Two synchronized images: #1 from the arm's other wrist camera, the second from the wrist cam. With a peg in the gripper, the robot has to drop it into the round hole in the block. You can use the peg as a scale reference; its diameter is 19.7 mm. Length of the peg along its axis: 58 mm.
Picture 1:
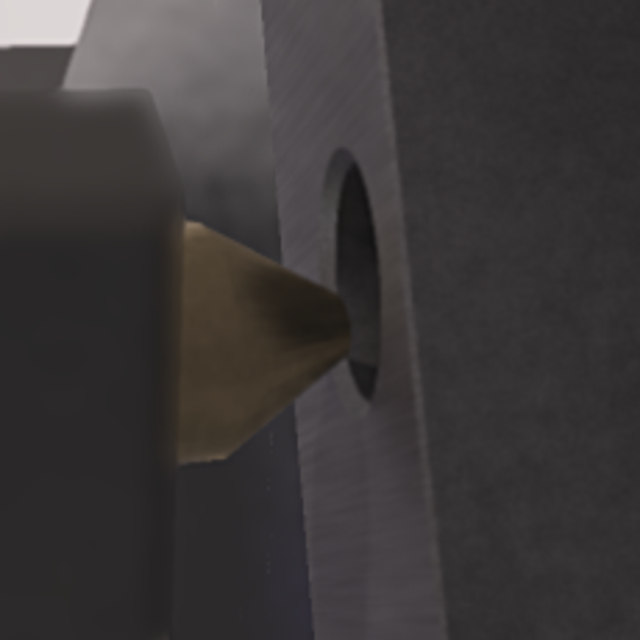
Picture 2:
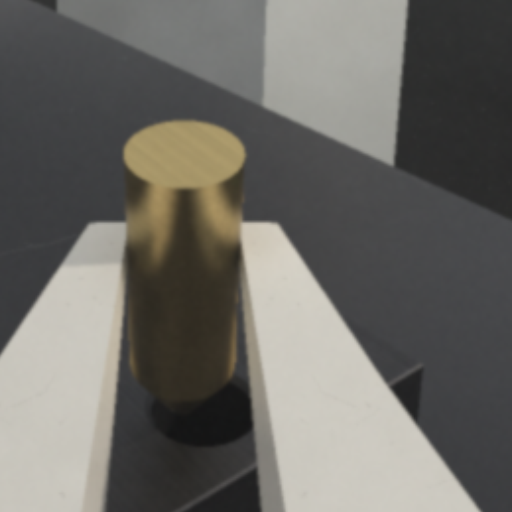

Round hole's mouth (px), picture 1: [347, 281]
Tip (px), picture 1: [338, 325]
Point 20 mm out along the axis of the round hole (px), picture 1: [109, 286]
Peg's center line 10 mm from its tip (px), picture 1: [225, 336]
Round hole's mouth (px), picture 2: [203, 405]
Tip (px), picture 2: [182, 403]
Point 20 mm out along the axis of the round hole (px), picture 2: [203, 317]
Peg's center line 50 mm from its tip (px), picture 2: [183, 193]
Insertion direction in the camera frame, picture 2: [0.00, 0.94, 0.33]
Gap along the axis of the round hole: 0.001 m
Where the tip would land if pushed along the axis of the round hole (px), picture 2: [182, 405]
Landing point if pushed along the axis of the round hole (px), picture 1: [345, 325]
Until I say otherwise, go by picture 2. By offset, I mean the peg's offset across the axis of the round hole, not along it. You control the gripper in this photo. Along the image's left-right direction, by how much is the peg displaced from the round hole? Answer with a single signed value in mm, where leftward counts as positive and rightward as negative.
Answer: +4 mm
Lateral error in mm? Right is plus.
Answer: -4 mm
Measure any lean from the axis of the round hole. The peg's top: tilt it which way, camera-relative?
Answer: Away from the camera.
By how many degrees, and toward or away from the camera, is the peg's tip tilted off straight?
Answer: 10 degrees, away from the camera.
